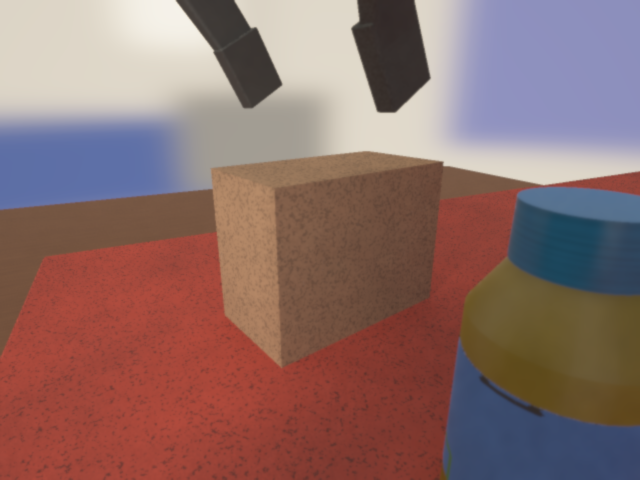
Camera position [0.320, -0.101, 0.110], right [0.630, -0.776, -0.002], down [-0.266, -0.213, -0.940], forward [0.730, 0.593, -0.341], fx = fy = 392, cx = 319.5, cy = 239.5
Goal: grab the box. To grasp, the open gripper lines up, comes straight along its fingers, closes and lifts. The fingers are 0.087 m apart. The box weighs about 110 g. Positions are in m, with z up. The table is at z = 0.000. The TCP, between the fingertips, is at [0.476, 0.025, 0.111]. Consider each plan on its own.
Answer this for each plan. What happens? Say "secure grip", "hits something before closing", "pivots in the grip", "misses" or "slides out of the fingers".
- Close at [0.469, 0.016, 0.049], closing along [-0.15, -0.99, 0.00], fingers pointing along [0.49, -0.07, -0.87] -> secure grip
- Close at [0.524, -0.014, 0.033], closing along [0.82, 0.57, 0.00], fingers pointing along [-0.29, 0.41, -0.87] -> slides out of the fingers
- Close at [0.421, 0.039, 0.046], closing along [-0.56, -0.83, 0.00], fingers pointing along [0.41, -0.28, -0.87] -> slides out of the fingers
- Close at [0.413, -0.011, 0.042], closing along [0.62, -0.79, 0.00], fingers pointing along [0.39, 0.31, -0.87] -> hits something before closing
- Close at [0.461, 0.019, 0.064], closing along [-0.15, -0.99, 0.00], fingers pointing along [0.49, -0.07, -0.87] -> secure grip
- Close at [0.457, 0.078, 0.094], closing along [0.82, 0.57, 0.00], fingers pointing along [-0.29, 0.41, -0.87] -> misses
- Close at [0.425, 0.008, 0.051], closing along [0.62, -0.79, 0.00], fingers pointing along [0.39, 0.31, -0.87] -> slides out of the fingers
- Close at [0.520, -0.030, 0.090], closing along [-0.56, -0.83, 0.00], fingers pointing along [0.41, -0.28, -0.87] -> misses
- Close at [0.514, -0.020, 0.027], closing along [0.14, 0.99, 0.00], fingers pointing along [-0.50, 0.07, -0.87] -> hits something before closing
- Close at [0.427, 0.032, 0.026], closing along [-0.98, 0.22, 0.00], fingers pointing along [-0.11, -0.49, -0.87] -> hits something before closing
